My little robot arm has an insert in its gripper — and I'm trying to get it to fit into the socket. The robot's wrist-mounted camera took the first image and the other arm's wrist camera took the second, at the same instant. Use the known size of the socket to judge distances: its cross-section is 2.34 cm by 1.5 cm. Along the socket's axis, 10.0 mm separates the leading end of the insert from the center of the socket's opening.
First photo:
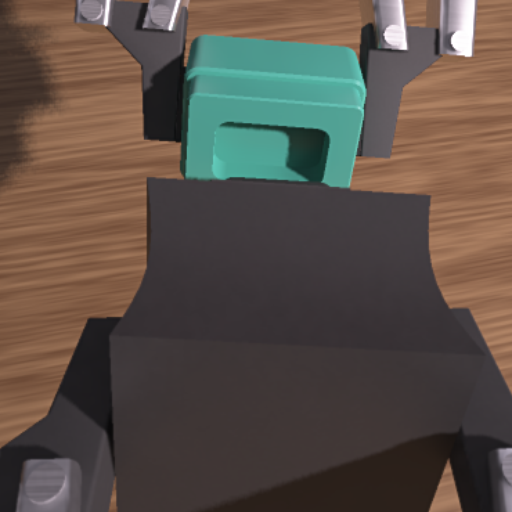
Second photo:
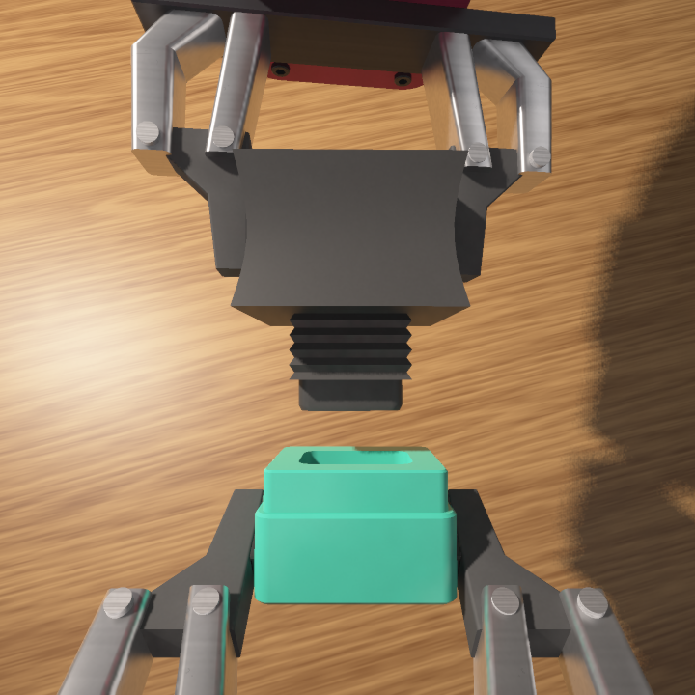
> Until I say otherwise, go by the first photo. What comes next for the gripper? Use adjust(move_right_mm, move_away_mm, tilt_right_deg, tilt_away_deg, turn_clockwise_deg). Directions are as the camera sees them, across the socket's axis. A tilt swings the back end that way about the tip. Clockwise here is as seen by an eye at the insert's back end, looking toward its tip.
adjust(-0.5, -5.1, 0, 0, 1)
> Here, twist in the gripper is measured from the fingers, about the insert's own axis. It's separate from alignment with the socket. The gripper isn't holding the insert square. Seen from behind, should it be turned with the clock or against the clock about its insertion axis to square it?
It should be turned against the clock.
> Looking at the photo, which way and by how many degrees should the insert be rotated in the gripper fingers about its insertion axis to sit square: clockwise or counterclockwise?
counterclockwise, 7°
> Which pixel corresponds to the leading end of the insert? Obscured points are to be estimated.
(274, 206)
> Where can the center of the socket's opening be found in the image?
(270, 155)
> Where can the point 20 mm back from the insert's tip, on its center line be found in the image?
(276, 283)
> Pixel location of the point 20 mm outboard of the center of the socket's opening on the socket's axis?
(272, 221)
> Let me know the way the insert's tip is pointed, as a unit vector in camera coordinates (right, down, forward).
[0.00, -0.49, 0.87]
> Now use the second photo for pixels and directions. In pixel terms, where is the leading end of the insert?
(350, 408)
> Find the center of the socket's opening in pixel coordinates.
(355, 456)
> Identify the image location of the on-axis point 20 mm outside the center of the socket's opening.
(355, 364)
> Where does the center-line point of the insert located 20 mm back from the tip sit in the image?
(350, 320)
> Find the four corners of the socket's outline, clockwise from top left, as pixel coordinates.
(305, 450), (406, 450), (414, 464), (296, 464)
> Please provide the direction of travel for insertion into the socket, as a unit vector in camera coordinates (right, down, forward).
[0.00, 1.00, -0.05]
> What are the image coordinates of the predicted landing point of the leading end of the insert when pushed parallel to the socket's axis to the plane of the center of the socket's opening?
(350, 452)
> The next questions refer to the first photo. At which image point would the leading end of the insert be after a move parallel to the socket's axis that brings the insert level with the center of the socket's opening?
(273, 175)
